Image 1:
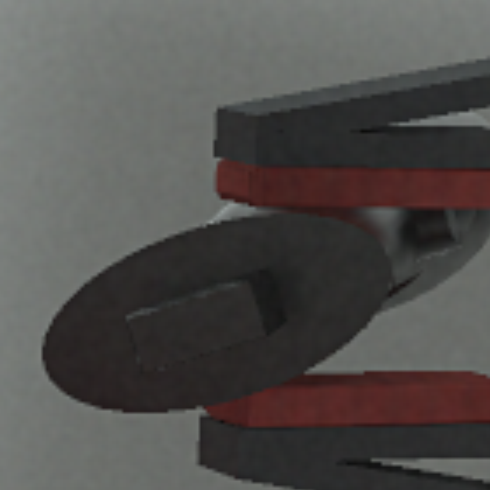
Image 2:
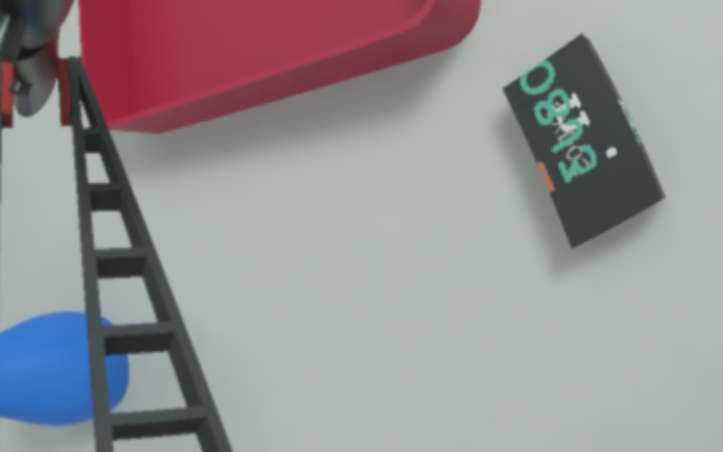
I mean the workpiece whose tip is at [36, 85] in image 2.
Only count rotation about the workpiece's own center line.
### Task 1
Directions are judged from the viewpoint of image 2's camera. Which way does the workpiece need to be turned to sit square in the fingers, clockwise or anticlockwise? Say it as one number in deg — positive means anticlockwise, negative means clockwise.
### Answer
21
